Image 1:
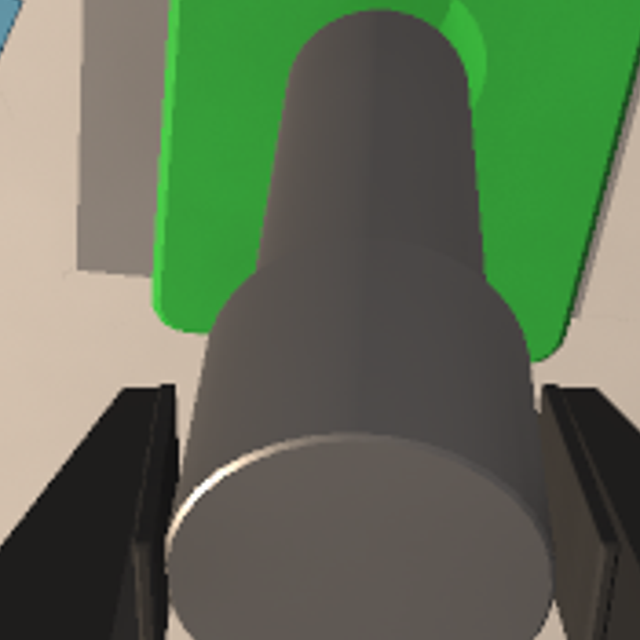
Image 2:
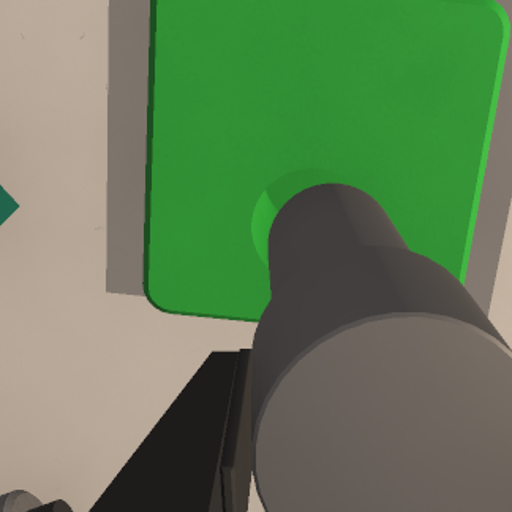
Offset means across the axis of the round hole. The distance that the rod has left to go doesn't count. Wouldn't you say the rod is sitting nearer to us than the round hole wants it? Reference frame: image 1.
Yes
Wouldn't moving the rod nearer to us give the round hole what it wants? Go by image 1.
No
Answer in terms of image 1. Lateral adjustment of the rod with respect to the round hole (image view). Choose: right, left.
Right
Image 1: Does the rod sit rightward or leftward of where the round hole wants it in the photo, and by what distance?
Leftward, 4 mm
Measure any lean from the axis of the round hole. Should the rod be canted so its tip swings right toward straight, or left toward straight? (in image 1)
Left
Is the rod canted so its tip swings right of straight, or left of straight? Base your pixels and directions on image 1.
Right
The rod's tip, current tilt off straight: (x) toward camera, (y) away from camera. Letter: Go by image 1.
x
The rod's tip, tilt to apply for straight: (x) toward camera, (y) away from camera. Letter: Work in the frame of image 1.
y
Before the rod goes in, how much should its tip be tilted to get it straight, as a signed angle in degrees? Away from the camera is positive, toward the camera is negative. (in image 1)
+3.7°
